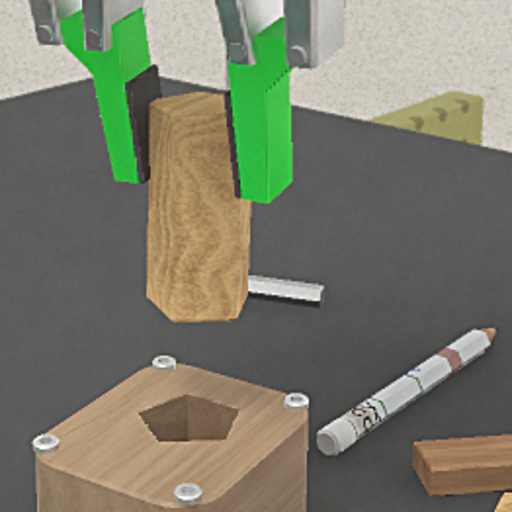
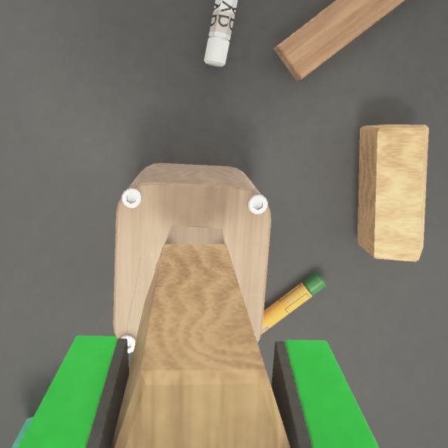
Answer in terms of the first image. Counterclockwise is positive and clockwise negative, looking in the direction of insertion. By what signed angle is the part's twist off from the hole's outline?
+3°
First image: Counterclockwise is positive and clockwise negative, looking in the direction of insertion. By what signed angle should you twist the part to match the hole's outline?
-3°
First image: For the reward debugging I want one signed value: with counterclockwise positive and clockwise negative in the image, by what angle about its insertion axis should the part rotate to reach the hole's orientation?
-3°
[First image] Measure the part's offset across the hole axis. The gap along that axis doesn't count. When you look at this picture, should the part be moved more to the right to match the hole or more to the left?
left
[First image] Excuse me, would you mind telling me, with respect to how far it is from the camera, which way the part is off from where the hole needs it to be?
Too far from the camera
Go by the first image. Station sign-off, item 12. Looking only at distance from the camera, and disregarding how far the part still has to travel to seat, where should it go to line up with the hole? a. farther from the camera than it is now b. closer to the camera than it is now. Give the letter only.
b
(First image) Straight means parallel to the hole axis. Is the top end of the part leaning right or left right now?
Right
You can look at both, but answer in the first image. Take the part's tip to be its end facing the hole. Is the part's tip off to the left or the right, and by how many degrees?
The left, 2°
